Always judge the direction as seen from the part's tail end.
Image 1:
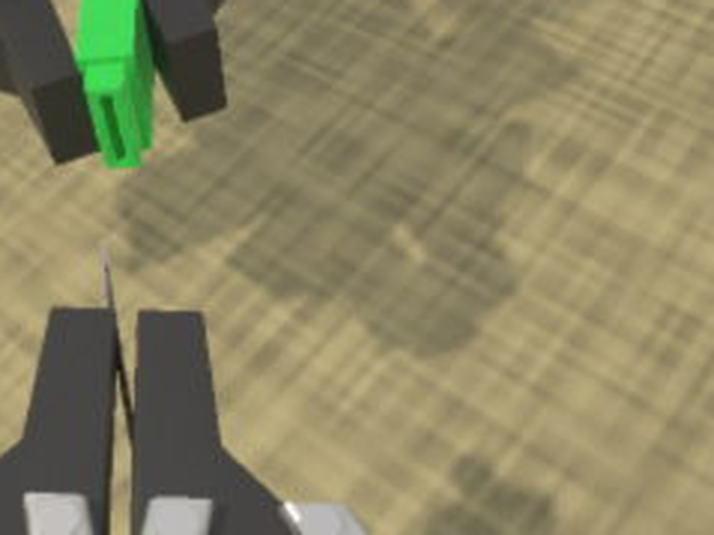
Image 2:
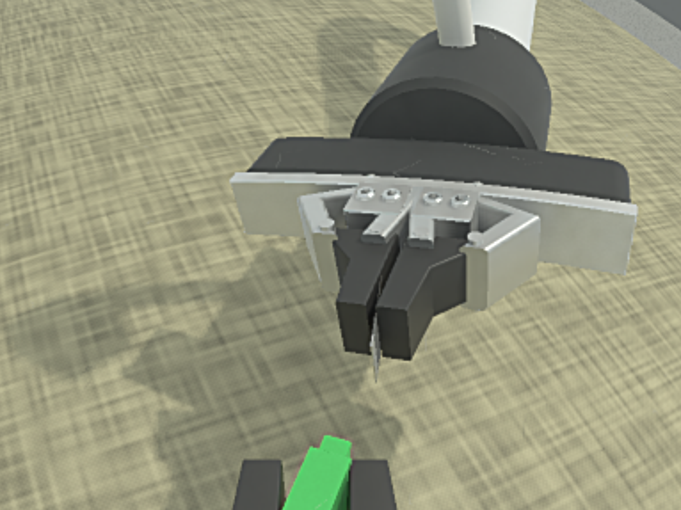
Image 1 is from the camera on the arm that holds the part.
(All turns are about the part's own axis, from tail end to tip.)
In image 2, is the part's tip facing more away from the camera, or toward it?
Toward
